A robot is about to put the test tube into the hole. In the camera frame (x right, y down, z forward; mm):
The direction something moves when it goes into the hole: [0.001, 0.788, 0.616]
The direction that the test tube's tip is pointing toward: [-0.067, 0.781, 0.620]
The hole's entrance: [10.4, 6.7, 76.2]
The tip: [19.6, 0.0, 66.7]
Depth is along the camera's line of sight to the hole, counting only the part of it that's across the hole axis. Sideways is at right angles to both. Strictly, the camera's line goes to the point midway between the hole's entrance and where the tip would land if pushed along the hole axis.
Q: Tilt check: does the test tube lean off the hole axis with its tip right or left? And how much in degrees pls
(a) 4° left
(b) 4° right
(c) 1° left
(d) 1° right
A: a
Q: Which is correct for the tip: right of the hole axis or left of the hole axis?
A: Right
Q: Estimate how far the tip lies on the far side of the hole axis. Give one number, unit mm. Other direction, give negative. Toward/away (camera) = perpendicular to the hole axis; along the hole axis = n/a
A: -0.8
